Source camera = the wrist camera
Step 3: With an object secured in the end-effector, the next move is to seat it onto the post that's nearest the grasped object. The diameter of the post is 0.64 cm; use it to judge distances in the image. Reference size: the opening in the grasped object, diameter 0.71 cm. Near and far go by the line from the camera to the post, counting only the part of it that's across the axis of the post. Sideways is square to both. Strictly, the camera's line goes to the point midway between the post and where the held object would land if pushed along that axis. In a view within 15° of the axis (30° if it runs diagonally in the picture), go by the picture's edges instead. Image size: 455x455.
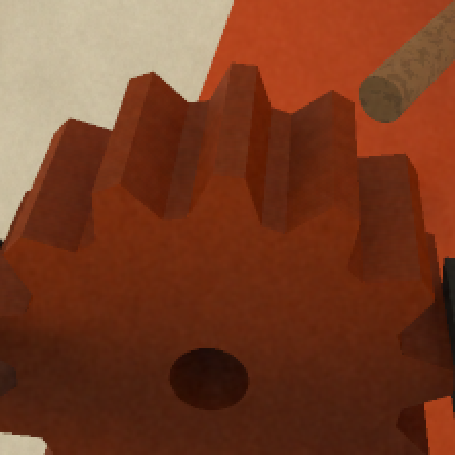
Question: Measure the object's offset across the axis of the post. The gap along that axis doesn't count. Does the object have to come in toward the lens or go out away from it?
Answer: in
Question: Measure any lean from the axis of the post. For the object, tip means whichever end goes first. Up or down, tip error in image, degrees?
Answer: Up 25.6°
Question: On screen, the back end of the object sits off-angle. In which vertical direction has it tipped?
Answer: Down
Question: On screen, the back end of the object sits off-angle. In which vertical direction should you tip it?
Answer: Up
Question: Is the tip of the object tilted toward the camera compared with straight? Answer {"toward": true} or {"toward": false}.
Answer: {"toward": false}
